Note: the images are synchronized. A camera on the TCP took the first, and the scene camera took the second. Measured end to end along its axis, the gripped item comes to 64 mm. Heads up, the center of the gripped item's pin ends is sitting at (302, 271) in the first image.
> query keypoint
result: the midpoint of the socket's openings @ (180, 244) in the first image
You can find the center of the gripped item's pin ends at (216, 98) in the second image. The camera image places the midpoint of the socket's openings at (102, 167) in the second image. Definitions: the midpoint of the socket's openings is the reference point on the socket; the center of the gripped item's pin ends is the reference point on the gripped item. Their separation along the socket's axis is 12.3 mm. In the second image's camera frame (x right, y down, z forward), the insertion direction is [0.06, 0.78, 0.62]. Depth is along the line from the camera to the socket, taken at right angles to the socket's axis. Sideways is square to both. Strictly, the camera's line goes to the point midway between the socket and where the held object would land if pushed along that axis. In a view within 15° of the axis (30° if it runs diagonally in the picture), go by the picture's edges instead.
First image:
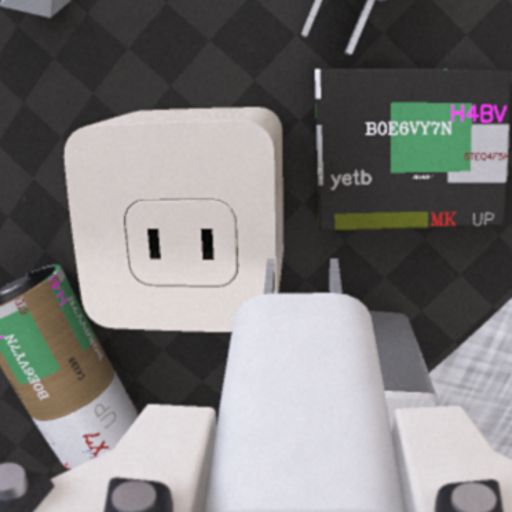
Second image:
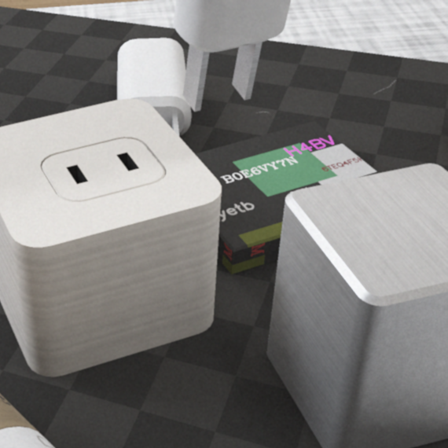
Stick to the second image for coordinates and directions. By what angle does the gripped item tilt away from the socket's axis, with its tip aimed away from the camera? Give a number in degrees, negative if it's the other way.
9

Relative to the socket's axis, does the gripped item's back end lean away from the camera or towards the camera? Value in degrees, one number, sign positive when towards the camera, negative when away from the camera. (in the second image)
9

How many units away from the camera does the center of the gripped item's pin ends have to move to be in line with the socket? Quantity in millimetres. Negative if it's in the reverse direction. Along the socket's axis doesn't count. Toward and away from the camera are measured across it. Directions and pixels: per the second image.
-10.3

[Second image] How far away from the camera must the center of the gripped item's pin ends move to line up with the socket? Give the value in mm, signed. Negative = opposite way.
-10.3

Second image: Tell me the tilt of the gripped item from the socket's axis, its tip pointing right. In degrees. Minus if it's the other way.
-5

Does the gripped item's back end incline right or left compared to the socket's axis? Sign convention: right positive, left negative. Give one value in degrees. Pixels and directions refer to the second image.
5

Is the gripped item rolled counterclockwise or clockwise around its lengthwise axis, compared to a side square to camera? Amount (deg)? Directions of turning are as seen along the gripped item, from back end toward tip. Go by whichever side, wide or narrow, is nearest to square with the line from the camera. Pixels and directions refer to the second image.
32° counterclockwise

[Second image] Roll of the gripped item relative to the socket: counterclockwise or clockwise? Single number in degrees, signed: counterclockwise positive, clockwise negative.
0
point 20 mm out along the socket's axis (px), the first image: (158, 277)
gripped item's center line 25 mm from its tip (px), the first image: (303, 349)
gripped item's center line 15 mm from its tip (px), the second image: (225, 43)
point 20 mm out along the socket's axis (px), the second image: (99, 91)
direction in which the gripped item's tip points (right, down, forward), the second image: [-0.01, 0.68, 0.74]
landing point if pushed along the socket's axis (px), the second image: (213, 143)
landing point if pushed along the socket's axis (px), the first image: (302, 250)

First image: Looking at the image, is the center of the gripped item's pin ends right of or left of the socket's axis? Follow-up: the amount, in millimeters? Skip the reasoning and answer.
26.8 mm right

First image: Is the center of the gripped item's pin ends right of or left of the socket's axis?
right
